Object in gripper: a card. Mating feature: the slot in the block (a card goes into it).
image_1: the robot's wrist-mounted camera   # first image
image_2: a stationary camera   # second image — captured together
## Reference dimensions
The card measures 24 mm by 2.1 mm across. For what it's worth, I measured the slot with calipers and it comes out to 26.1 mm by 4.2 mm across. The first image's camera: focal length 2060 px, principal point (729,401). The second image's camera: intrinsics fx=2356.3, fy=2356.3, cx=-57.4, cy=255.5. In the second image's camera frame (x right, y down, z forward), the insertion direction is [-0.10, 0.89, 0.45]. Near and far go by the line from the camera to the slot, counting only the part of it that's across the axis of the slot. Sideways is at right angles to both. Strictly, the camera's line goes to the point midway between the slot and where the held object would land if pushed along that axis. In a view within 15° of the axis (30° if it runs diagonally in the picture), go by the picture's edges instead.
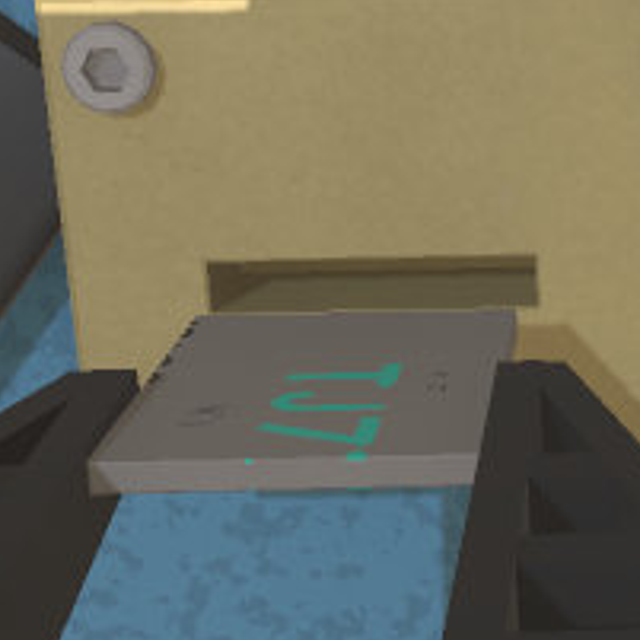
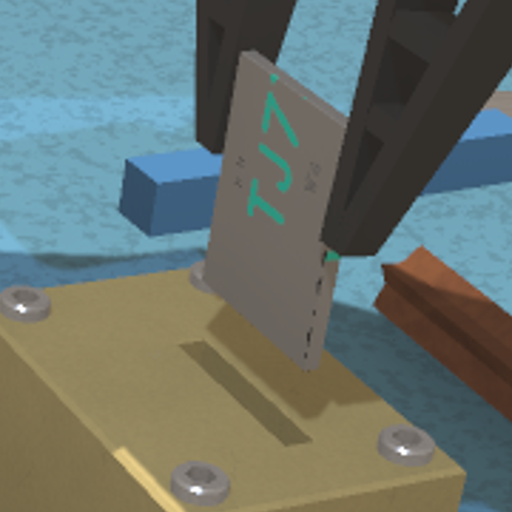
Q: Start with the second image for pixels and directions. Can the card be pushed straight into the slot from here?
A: Yes. It's lined up and straight, so push it straight in.
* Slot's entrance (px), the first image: (372,285)
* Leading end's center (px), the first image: (358,324)
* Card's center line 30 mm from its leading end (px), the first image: (290,463)
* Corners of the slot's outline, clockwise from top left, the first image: (205,263), (535,256), (537,307), (210,314)
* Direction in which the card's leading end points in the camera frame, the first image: [-0.03, -0.32, 0.95]
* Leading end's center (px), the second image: (258,324)
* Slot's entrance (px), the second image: (243,389)
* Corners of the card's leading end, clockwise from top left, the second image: (201,281), (215,279), (318,370), (304,372)
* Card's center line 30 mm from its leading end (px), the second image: (298,104)
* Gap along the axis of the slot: 9.3 mm
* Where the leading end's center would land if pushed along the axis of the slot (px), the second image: (246,388)
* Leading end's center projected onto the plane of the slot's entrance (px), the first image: (374,291)
